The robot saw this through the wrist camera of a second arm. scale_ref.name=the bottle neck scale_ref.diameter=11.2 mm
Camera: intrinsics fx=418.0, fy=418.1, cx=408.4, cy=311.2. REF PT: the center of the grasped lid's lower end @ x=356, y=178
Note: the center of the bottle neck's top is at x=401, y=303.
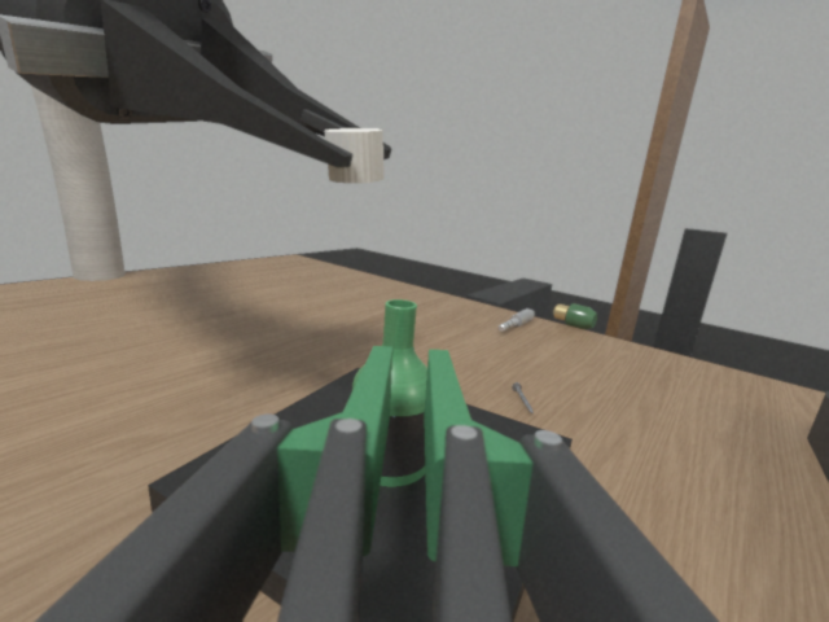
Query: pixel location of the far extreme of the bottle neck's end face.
x=400, y=299

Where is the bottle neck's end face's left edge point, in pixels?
x=385, y=302

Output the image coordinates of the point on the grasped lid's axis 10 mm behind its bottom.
x=354, y=146

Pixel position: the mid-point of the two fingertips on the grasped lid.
x=369, y=157

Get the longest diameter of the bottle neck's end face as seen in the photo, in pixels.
32

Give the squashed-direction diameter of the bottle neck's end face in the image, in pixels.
9

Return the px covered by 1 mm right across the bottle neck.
2.8

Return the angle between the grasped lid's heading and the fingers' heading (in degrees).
70

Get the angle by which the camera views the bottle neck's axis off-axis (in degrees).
74

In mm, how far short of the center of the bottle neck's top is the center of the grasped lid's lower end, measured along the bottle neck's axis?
40.6 mm

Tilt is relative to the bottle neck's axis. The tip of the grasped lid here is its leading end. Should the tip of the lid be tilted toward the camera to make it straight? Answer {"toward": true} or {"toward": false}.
{"toward": true}

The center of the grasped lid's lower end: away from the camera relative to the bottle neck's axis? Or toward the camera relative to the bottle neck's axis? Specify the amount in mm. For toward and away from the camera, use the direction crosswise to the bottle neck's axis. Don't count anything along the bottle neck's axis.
5.4 mm away

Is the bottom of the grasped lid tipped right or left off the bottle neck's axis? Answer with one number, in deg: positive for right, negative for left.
5

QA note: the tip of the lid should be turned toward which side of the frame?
Left
